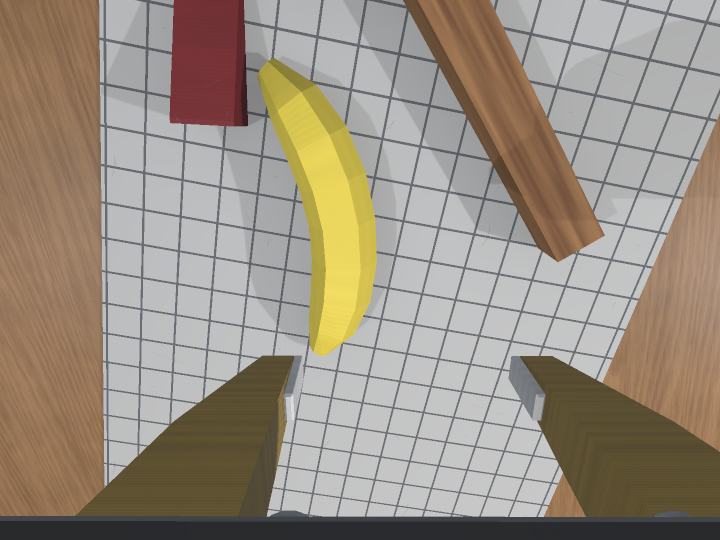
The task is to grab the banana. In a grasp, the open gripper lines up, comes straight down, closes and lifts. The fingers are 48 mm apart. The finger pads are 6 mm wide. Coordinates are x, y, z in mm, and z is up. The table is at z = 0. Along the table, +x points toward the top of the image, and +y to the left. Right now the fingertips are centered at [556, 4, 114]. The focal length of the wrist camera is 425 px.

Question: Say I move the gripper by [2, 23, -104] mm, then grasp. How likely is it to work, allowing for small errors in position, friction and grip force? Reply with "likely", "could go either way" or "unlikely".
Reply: likely

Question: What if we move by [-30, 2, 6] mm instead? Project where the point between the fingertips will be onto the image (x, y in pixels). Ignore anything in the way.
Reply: [395, 487]

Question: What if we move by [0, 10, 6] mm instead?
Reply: [363, 381]

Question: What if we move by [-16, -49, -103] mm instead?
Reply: [486, 279]

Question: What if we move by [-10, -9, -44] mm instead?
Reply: [417, 321]
